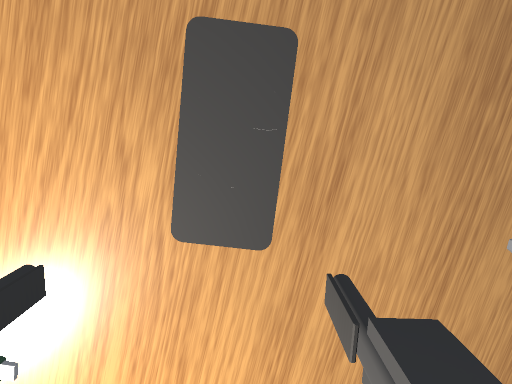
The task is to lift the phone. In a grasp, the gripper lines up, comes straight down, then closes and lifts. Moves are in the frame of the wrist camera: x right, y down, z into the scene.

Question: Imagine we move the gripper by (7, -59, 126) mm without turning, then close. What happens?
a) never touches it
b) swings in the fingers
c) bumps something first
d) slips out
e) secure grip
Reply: e

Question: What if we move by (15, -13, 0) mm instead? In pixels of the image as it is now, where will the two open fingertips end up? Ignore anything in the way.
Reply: (88, 242) and (367, 250)

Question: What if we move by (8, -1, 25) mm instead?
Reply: (102, 260) and (330, 267)

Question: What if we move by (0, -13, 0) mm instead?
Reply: (45, 241) and (325, 250)

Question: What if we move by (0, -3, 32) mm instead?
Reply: (93, 254) and (309, 260)

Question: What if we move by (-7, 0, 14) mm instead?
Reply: (49, 270) and (298, 277)

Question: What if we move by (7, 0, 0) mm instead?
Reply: (67, 280) and (346, 288)
